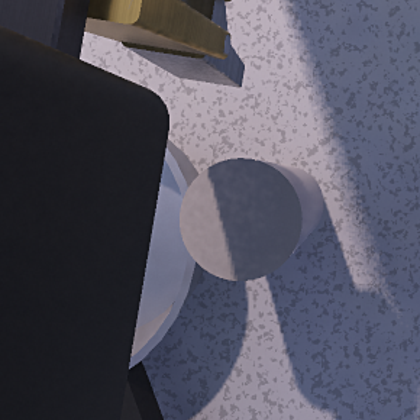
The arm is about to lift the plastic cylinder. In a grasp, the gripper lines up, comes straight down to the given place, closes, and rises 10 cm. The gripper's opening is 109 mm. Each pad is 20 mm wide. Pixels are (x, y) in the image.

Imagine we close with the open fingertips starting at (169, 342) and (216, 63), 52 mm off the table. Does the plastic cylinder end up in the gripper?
No.
